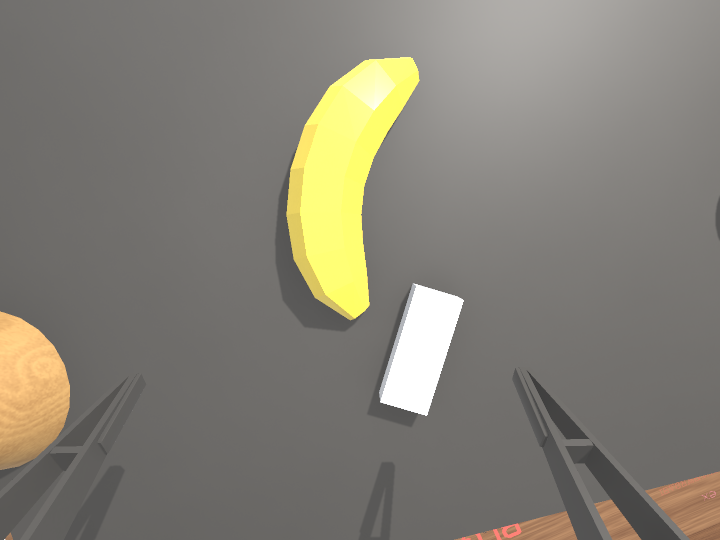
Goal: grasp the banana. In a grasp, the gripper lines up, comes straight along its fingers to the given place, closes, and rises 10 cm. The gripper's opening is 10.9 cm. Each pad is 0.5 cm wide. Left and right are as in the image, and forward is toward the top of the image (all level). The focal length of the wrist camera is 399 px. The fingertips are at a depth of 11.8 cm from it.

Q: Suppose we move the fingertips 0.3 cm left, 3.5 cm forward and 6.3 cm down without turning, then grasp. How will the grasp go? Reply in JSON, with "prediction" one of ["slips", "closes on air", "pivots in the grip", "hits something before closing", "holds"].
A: {"prediction": "holds"}
